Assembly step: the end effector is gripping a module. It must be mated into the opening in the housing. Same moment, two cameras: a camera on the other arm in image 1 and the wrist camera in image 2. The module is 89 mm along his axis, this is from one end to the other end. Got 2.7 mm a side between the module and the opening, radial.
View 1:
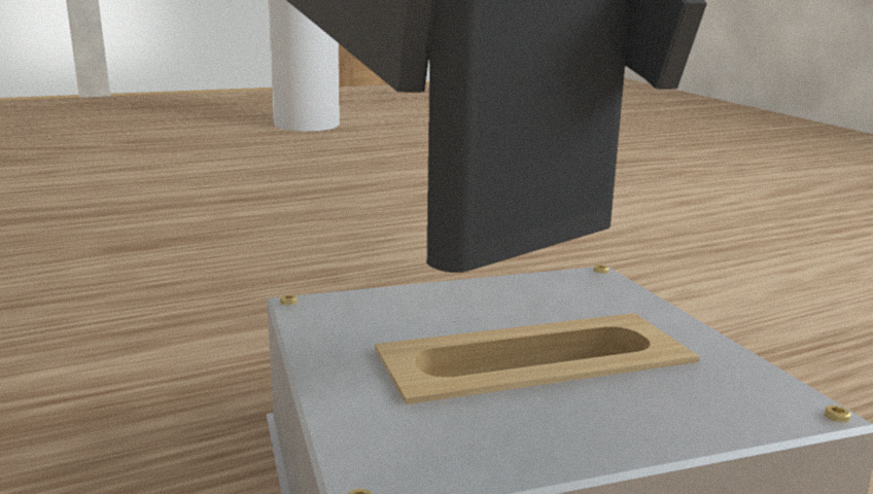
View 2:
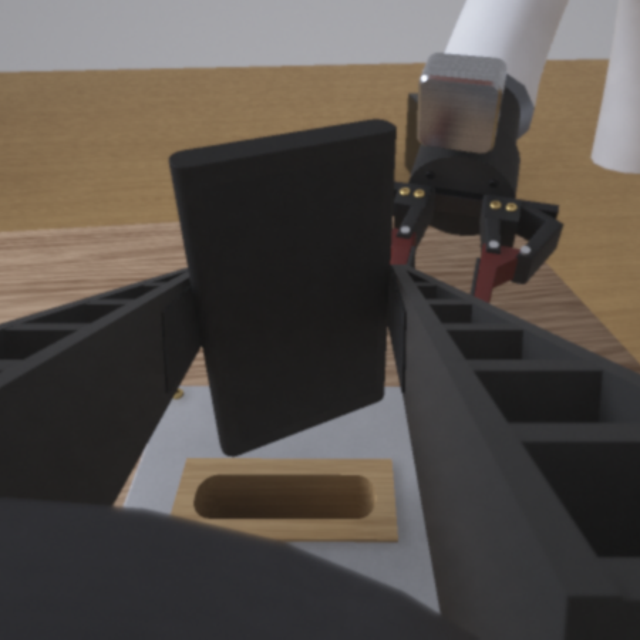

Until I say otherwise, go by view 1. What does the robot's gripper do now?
Twist the module 26 degrees clockwise, as seen from its back end. Shift the module 3.1 mm right and 9.7 mm farther from the camera. Then slide it straight in.
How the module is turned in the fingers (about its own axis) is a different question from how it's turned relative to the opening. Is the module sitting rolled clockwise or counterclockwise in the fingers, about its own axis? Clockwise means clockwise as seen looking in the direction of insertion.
Counterclockwise
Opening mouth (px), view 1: [535, 349]
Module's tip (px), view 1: [526, 243]
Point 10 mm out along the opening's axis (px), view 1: [537, 309]
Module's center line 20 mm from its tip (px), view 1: [531, 148]
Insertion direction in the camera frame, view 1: [-0.01, 0.96, 0.29]
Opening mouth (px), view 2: [285, 496]
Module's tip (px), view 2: [305, 416]
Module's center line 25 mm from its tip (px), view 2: [302, 355]
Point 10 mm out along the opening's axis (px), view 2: [283, 476]
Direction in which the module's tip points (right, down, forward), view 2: [0.00, 0.86, 0.51]
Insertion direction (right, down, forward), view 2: [-0.01, 0.86, 0.51]
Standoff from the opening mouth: 28.6 mm
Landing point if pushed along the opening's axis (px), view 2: [308, 475]
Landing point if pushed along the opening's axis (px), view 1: [520, 367]
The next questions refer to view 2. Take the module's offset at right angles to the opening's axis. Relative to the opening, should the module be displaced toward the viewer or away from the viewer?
Toward the viewer
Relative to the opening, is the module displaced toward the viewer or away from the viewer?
Away from the viewer
